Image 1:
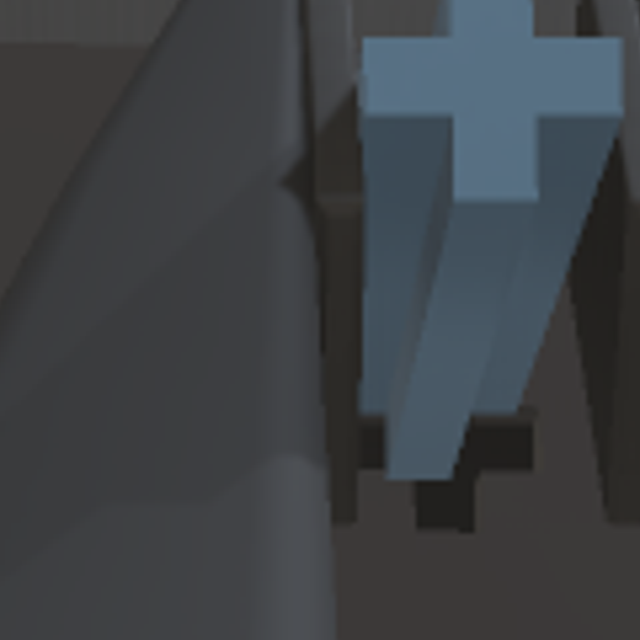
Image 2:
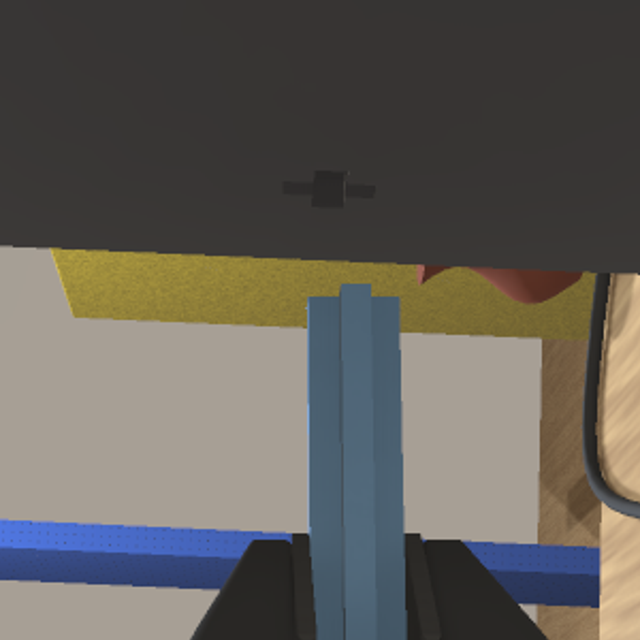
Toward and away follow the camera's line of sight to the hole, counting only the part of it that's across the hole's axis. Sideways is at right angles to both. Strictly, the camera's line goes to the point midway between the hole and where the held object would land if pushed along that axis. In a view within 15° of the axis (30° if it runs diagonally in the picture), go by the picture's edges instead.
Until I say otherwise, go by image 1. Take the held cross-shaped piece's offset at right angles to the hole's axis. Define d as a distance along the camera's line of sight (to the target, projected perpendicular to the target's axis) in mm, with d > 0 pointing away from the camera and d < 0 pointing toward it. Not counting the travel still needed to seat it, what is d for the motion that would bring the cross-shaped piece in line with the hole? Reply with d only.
2

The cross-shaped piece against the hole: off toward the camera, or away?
toward the camera

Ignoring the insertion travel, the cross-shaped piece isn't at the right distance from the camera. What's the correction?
Move it farther from the camera.

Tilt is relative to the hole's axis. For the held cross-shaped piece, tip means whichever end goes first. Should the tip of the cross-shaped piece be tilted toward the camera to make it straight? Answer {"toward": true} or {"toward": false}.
{"toward": true}

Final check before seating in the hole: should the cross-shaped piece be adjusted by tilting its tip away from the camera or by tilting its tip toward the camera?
It should be adjusted by tilting its tip 4° toward the camera.

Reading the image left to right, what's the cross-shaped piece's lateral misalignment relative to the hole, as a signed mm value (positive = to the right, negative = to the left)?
-2 mm

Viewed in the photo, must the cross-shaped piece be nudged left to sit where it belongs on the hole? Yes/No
No
